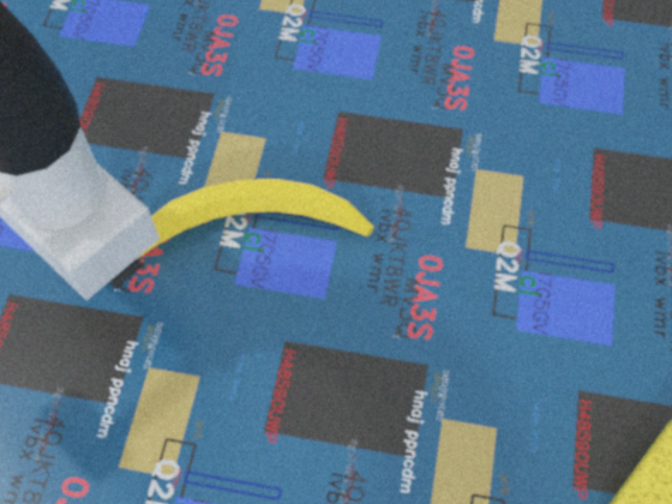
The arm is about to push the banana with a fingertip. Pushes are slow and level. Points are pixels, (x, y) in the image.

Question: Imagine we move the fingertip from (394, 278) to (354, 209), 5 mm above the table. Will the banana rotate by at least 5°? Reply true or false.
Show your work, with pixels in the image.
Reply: In the image, it goes mostly up.
The center of mass is at (244, 207).
The push's line passes right of the center of mass.
Pushing up, right of the center of mass, turns it counterclockwise.
Answer: true
